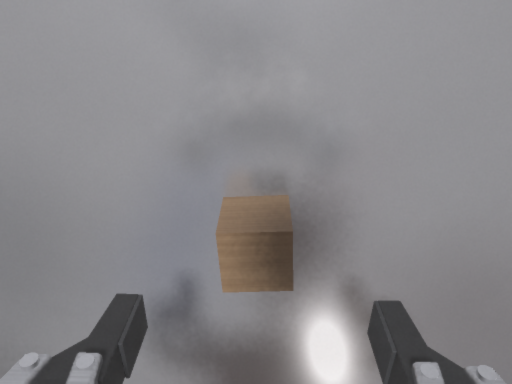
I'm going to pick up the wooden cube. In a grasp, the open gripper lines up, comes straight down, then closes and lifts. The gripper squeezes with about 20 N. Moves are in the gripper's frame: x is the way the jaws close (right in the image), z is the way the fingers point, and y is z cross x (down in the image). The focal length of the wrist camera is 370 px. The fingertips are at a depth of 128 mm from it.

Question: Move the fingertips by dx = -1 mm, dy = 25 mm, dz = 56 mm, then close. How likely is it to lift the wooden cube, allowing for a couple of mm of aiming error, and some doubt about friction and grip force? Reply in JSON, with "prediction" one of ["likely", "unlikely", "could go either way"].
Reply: {"prediction": "could go either way"}

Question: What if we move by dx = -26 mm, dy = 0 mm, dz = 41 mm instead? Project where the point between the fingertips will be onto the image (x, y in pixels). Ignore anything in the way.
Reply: (201, 243)

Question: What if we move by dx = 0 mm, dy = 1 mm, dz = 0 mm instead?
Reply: (257, 315)

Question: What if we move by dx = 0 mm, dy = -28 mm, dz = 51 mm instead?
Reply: (260, 177)
